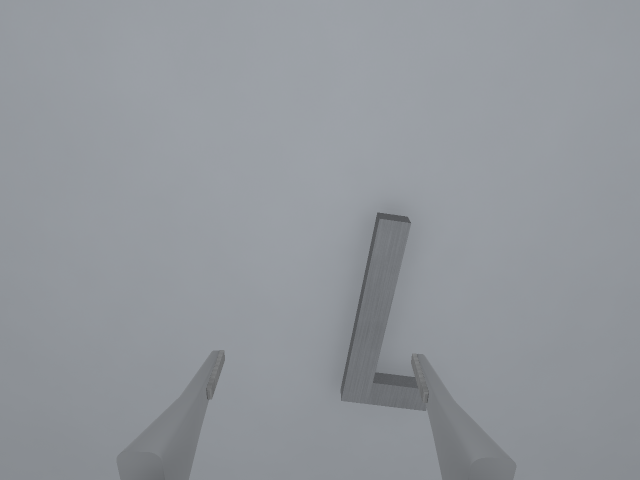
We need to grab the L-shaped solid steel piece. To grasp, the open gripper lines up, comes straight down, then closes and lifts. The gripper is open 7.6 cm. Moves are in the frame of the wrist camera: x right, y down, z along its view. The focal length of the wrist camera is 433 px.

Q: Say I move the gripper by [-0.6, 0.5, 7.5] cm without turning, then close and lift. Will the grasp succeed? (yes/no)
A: no

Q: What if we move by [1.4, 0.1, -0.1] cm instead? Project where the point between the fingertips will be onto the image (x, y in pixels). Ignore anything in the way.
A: [353, 359]

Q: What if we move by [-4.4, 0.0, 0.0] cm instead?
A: [209, 356]

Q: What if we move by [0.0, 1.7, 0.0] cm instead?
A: [318, 398]

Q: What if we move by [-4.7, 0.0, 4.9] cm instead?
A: [228, 330]

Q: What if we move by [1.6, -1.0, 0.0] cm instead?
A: [358, 332]

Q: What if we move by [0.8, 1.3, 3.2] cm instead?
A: [335, 364]

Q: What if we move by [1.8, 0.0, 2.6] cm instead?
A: [357, 342]
